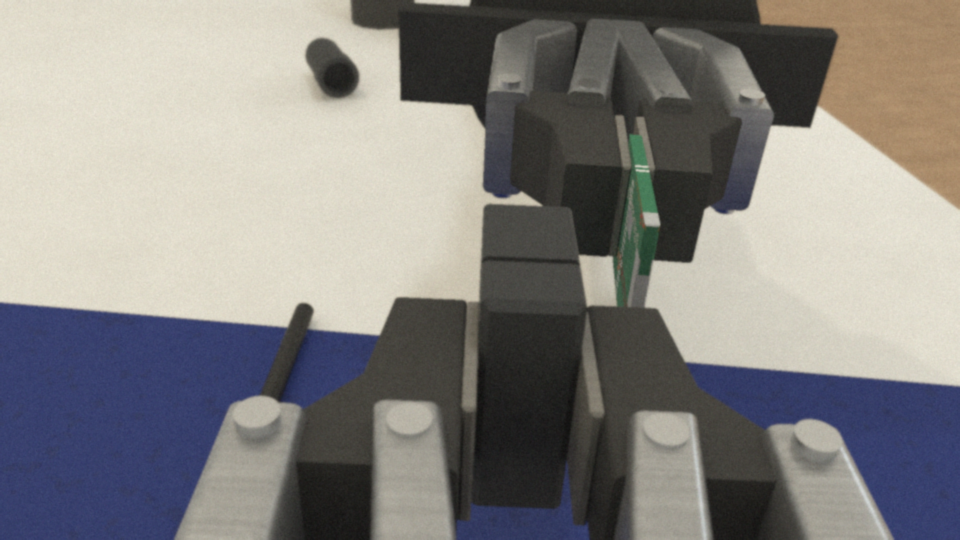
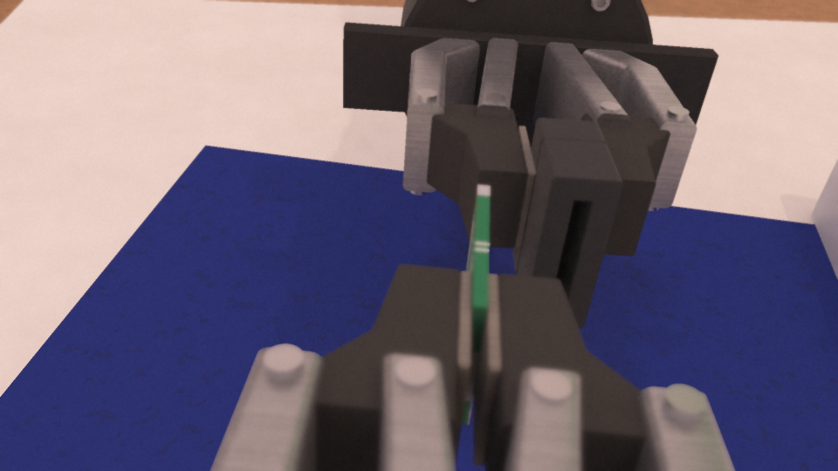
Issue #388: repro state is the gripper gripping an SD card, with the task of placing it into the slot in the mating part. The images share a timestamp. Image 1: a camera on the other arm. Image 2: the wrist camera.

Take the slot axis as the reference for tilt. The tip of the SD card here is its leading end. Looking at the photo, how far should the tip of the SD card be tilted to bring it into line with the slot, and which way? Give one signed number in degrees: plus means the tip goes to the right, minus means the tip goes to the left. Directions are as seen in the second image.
-4°
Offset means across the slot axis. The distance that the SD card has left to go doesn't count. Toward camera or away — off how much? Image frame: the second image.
7.6 mm toward the camera.
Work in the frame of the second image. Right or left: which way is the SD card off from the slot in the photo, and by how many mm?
Left, 16.1 mm
